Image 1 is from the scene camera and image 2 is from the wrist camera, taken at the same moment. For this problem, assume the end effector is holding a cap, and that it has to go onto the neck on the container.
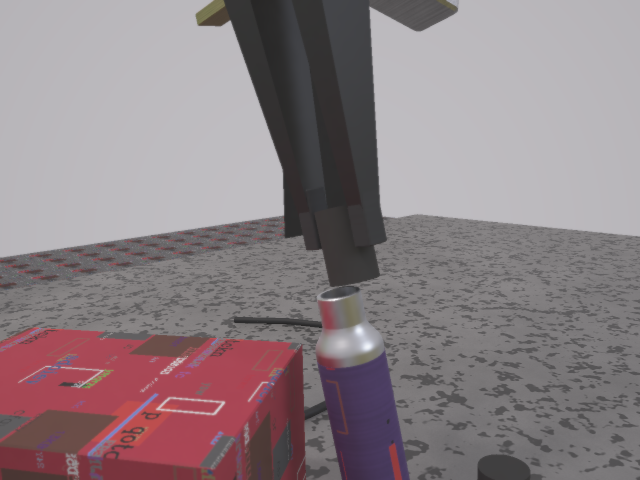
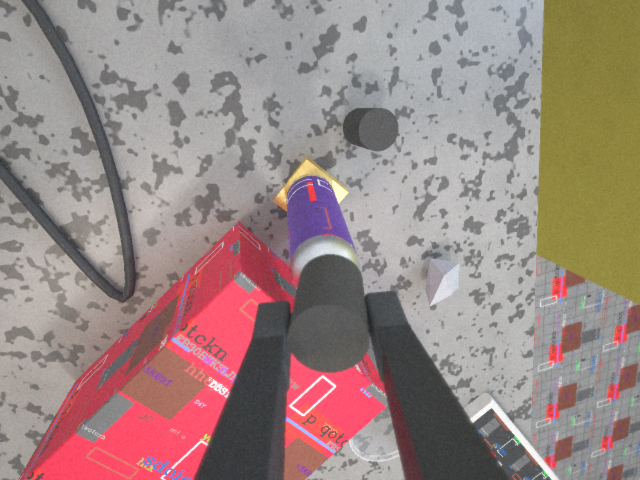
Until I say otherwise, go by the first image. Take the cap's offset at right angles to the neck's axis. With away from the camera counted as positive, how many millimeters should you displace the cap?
-6.4 mm
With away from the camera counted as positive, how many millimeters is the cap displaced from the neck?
6.4 mm
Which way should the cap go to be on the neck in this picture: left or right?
left
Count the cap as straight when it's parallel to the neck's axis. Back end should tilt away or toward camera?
toward
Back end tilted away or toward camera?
away
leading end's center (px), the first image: [355, 281]
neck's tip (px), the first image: [338, 292]
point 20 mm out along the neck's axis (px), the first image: [328, 244]
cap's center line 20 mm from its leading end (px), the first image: [344, 233]
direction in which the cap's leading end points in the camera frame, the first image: [0.21, 0.98, 0.01]
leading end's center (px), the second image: [330, 282]
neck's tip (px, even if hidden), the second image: [332, 304]
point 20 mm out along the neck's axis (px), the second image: [340, 344]
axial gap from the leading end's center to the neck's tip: 1.7 mm
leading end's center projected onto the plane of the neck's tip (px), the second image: [330, 279]
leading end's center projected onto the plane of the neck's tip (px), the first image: [355, 285]
